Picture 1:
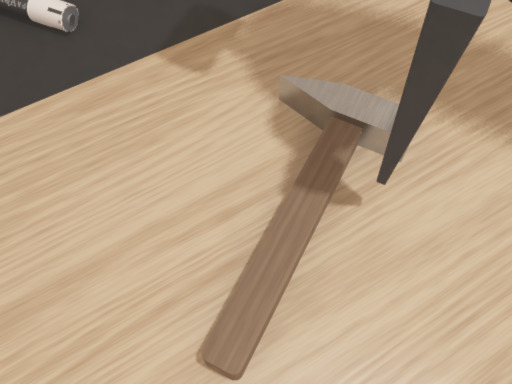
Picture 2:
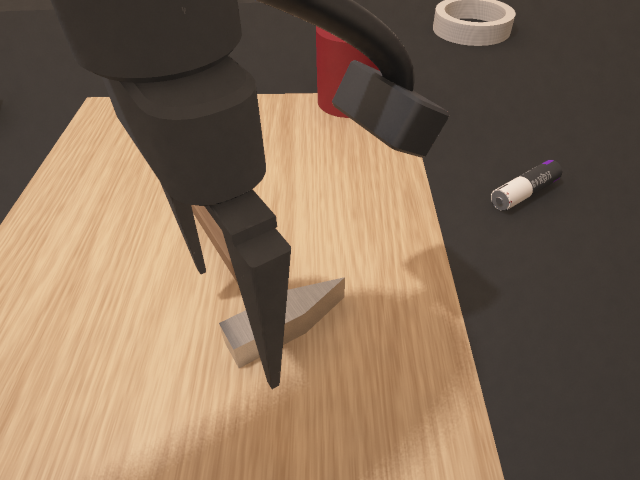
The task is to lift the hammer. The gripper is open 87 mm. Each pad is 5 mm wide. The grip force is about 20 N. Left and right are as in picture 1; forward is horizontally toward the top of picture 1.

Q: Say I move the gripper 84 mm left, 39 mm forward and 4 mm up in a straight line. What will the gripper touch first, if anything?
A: Nothing
